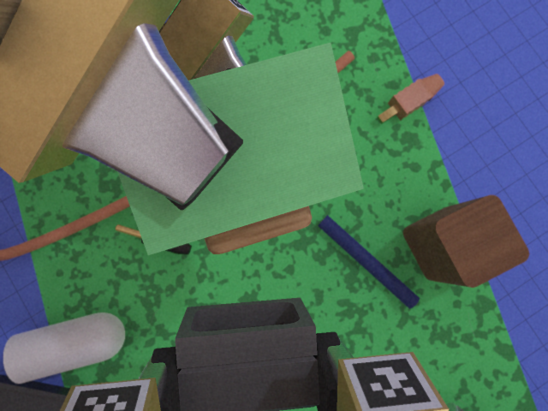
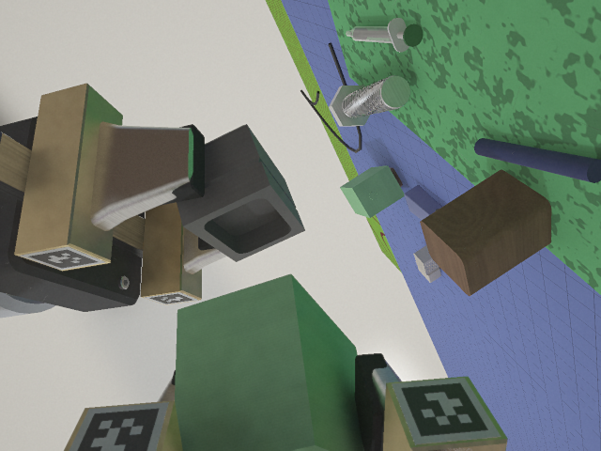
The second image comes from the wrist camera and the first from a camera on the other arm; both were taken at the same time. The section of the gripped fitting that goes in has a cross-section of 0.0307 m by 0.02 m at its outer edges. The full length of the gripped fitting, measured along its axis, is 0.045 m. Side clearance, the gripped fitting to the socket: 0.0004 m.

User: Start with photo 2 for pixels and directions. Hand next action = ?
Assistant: Swing the gripped fitting's rear end 11.3 deg to the right and 10.6 deg further from the camera, pivoting on its leading end. Twist it 2.7 deg clockwise, as seen from its rear end. Move the gripped fitting 5.9 mm nearer to the camera. Then slide it straight in.
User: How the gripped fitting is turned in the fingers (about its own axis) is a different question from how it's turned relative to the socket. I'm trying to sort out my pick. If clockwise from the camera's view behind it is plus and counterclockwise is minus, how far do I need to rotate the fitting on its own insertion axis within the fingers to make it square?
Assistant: 22.3°
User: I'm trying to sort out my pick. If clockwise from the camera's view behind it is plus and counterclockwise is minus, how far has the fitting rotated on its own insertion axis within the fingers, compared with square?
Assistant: -22.3°
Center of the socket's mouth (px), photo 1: (245, 315)
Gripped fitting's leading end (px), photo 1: (259, 231)
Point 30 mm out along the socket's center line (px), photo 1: (239, 217)
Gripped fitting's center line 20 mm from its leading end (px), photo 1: (240, 167)
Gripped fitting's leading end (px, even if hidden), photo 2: (276, 308)
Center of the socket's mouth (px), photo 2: (251, 228)
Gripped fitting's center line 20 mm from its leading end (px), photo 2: (284, 373)
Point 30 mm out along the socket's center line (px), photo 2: (281, 316)
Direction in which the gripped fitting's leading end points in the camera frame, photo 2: [-0.13, -0.80, 0.59]
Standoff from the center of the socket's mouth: 25.5 mm
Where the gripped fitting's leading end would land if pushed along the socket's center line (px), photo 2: (252, 236)
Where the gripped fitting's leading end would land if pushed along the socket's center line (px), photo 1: (264, 315)
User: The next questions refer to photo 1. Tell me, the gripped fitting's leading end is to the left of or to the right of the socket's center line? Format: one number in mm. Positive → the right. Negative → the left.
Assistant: 5.7
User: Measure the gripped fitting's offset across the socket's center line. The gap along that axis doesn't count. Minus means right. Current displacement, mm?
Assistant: -5.7 mm
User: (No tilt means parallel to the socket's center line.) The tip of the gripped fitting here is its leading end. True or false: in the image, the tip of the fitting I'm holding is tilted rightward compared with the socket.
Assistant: True
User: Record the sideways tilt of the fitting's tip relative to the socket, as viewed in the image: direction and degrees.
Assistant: Right, 12.6°
